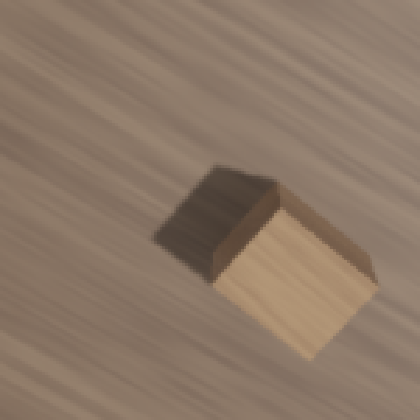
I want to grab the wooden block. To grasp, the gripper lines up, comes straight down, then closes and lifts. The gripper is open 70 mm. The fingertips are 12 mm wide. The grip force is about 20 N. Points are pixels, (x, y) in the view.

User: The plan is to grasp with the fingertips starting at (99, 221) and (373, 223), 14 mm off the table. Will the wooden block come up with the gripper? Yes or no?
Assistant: No
